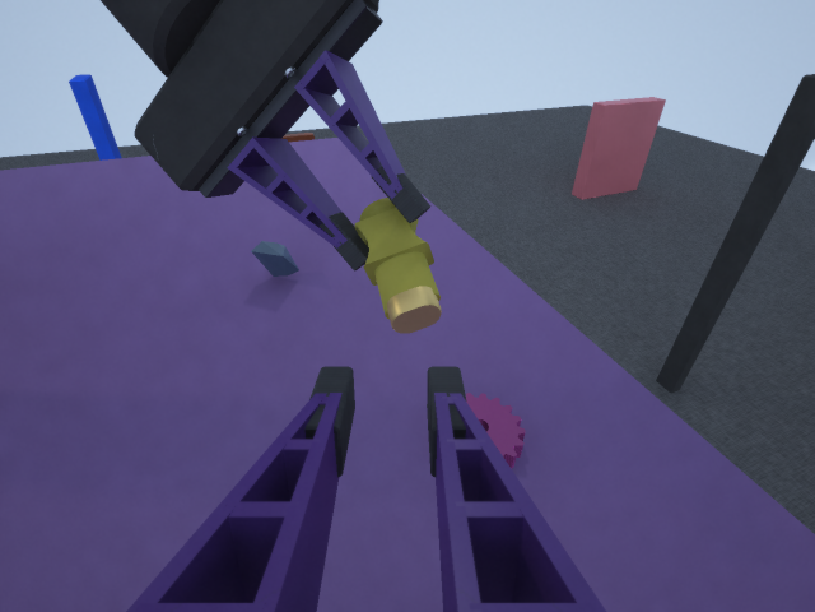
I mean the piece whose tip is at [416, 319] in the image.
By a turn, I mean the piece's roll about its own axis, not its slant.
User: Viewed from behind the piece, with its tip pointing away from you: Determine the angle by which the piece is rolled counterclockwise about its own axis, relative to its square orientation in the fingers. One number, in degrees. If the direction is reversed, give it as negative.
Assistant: 26
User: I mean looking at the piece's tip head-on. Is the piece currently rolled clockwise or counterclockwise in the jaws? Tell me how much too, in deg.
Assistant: 26 deg clockwise
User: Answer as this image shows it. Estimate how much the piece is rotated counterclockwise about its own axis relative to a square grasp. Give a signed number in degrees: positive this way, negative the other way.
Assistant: -26
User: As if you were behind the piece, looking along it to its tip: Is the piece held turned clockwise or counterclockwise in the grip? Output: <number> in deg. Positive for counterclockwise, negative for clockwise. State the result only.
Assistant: 26
